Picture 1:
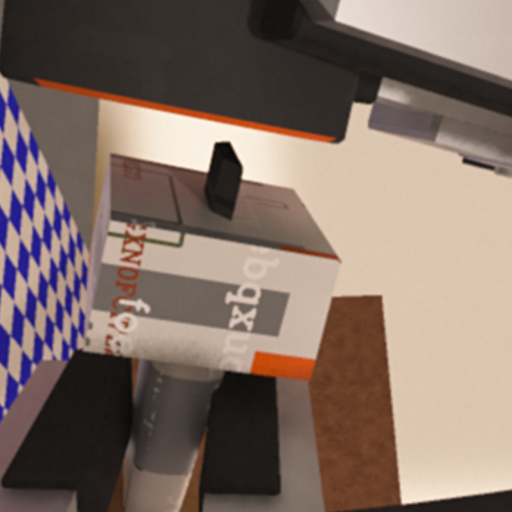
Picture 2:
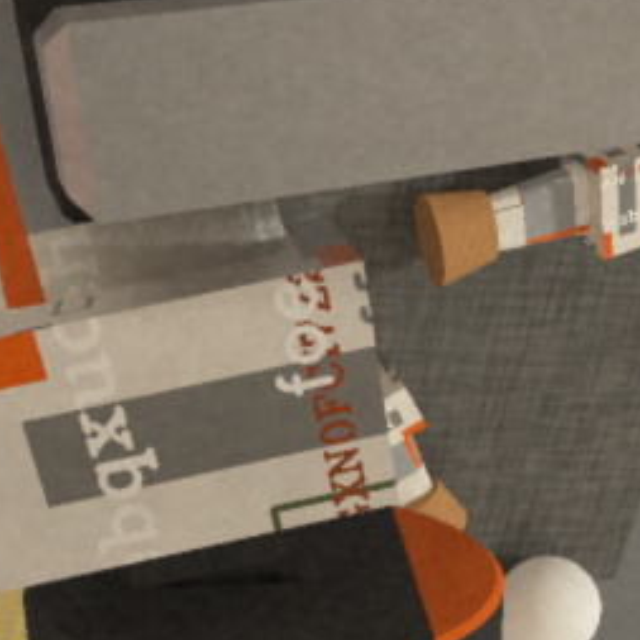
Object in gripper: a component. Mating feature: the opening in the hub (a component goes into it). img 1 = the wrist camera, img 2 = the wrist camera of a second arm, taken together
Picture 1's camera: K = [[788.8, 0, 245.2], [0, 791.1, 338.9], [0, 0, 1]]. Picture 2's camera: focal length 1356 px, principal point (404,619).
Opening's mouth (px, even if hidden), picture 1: (186,112)
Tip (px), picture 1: (227,151)
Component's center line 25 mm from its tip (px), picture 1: (184,339)
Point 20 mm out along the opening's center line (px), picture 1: (158,285)
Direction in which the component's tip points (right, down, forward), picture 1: [0.24, -0.87, -0.43]
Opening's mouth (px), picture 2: (229,579)
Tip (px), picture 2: (216,566)
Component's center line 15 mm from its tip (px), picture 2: (164,363)
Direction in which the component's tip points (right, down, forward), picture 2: [0.18, 0.89, 0.42]
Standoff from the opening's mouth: 3 mm
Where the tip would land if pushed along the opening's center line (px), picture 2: (219,609)
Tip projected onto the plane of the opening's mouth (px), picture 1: (233,121)

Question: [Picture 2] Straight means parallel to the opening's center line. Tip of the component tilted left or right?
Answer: Right

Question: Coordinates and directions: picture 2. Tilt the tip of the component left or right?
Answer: Left

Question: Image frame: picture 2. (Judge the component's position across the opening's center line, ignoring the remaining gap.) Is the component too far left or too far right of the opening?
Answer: left

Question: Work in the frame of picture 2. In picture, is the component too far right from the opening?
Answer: No

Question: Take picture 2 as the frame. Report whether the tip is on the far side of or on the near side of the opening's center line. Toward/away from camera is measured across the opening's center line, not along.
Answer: Near side

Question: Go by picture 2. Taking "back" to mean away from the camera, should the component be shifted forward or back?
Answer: back

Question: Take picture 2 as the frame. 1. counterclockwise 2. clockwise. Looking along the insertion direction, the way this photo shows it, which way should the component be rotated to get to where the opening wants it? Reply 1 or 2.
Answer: 2
